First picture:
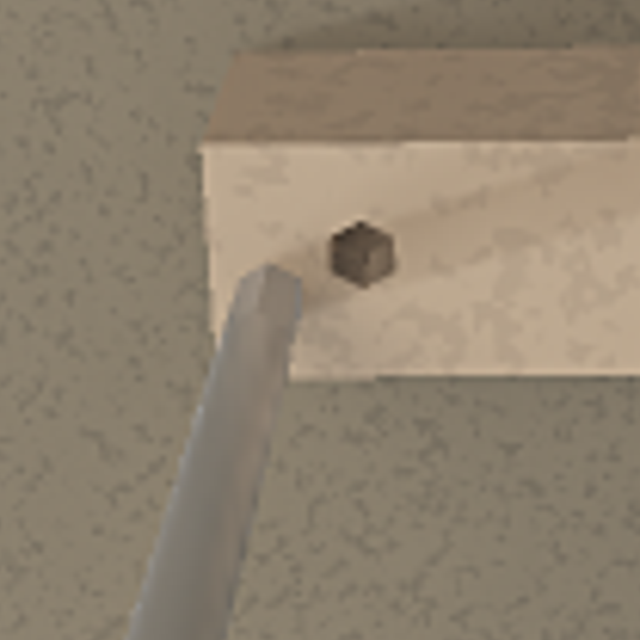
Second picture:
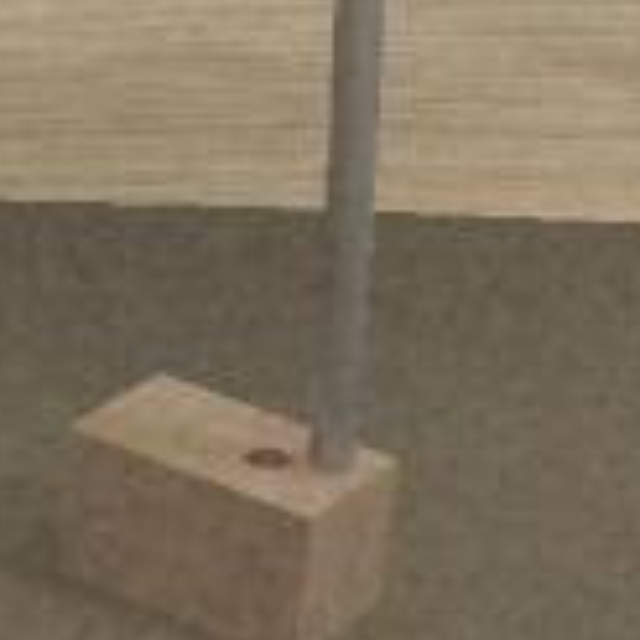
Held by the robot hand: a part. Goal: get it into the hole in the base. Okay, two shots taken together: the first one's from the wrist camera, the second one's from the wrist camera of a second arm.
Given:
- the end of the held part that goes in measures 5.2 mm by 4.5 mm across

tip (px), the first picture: (271, 292)
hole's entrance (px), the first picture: (362, 255)
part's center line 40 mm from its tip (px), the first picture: (195, 570)
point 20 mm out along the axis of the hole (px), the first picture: (339, 390)
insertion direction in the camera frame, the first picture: [0.02, -0.31, 0.95]
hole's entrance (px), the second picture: (267, 458)
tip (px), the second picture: (331, 466)
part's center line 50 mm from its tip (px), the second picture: (357, 53)
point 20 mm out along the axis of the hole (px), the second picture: (283, 297)
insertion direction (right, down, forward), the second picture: [0.00, 0.84, 0.54]
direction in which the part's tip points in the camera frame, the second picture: [0.04, 0.82, 0.58]
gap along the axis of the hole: 0.3 mm
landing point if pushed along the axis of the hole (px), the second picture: (331, 469)
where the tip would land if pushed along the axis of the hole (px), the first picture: (271, 291)

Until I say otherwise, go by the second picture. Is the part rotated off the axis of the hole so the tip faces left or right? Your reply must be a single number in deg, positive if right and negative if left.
+2

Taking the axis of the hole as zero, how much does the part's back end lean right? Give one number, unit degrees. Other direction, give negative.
-2

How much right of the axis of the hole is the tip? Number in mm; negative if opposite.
+7.3

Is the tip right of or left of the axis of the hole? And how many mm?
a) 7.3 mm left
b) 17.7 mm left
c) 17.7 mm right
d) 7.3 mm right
d

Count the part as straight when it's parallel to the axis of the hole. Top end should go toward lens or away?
away

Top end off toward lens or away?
toward

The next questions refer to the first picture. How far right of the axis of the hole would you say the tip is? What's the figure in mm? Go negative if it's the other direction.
-6.0

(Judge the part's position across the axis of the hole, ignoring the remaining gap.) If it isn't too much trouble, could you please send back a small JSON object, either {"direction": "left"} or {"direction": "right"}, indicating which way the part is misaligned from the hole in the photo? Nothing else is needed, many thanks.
{"direction": "left"}
